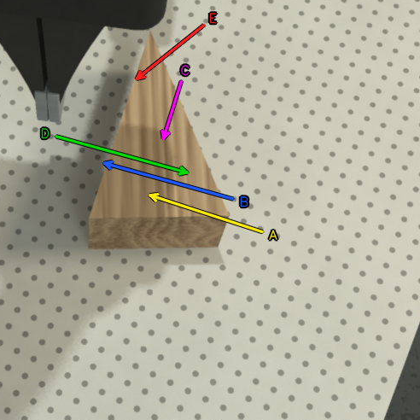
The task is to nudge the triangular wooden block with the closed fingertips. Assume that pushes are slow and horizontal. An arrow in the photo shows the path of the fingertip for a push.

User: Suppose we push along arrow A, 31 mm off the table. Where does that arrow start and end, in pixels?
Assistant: From (262, 231) to (150, 195)

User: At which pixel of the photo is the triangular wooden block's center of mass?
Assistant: (153, 169)

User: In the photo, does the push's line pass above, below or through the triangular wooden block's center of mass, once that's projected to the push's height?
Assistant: Below it

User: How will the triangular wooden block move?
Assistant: It slides, and turns clockwise by about 35° (seen from above).
